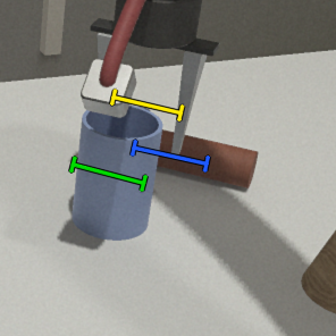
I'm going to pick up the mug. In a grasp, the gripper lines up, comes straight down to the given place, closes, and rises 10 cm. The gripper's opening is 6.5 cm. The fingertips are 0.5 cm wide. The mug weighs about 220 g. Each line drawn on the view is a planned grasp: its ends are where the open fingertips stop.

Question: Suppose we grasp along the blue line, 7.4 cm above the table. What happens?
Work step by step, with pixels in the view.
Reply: Open fingertips: (134, 147) and (206, 163)
Way in: clear.
The fingers overlap it by 2.8 cm from their tips.
Width at the pads: 0.7 cm
Once gripped, the pads press on it head-on.
Weight: about 220 g
Center of mass: (117, 174), 3.2 cm horizontally from the middle of where it's gripped
The pads can hold that.
Answer: It's held firmly, and lifts cleanly.
